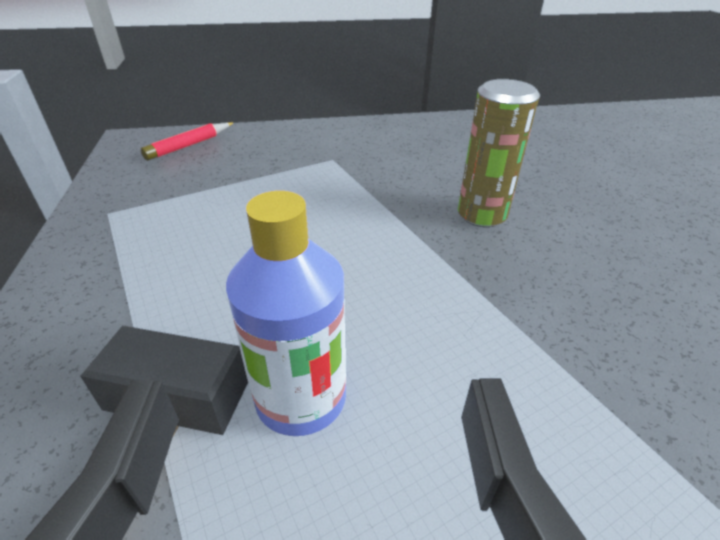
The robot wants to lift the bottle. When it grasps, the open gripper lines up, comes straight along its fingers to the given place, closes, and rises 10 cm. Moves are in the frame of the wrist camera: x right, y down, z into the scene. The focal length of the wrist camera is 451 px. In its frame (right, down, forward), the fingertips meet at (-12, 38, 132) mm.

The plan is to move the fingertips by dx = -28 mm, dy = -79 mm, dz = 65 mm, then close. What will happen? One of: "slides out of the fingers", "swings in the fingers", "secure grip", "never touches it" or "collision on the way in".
never touches it

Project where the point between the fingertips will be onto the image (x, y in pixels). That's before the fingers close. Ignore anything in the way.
(267, 175)

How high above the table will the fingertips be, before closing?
170 mm

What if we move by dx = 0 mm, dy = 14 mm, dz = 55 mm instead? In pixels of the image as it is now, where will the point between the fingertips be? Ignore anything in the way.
(331, 395)

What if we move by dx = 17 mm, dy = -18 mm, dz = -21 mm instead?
(381, 352)
